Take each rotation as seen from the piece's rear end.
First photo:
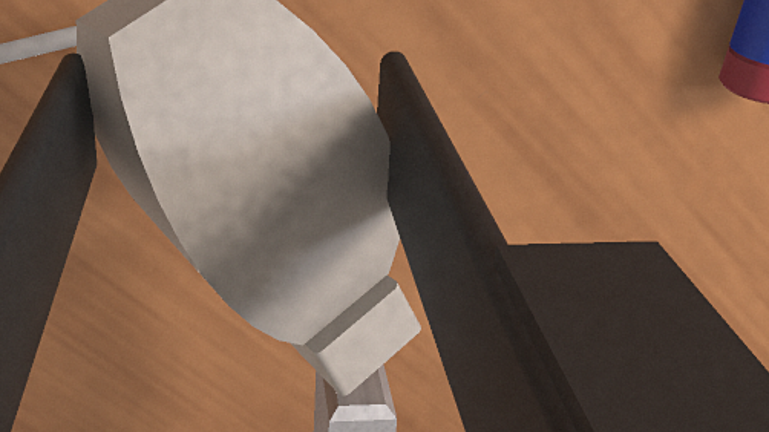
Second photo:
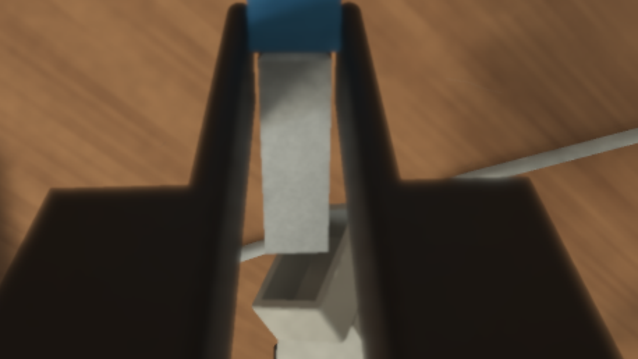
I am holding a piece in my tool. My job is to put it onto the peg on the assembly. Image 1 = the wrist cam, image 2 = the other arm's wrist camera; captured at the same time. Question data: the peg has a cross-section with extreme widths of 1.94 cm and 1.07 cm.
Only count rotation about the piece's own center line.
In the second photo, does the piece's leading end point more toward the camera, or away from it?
Toward
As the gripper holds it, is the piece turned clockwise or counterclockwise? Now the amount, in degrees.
26° counterclockwise
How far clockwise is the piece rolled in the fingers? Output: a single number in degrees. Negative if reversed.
-26
